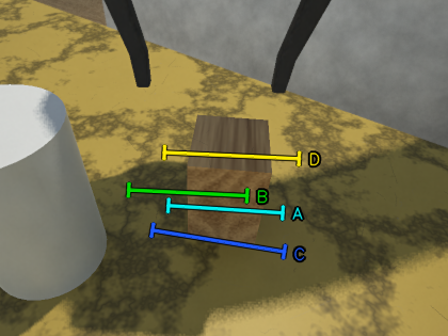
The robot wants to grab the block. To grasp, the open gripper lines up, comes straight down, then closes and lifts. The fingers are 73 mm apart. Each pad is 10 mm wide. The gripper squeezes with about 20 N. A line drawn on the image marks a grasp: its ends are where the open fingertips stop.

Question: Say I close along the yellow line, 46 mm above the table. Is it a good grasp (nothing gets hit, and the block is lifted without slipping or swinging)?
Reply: Yes
